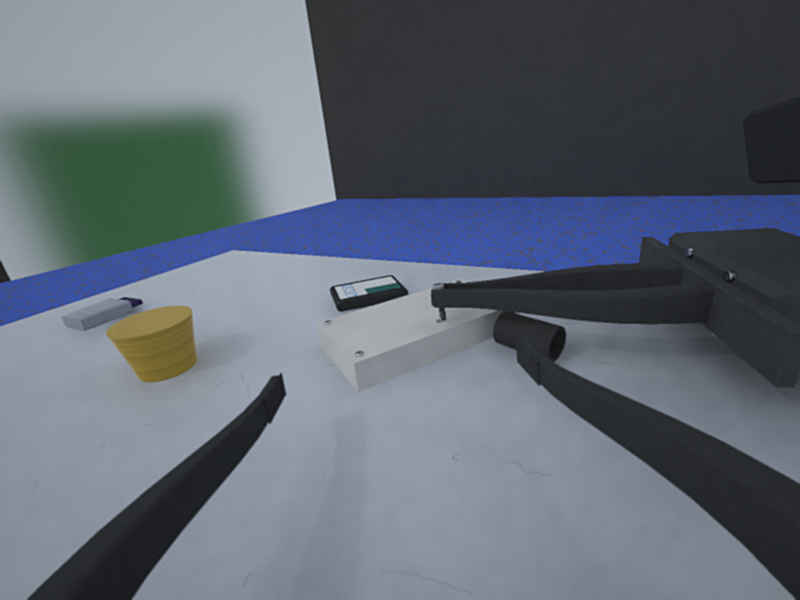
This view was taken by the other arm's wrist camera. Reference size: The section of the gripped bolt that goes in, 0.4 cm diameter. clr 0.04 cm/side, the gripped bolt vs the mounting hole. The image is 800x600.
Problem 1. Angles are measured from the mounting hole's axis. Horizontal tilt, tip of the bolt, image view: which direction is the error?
Right
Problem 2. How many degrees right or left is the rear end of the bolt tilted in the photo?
5° left.
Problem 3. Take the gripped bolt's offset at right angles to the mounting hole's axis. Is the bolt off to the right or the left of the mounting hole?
It's off to the right.
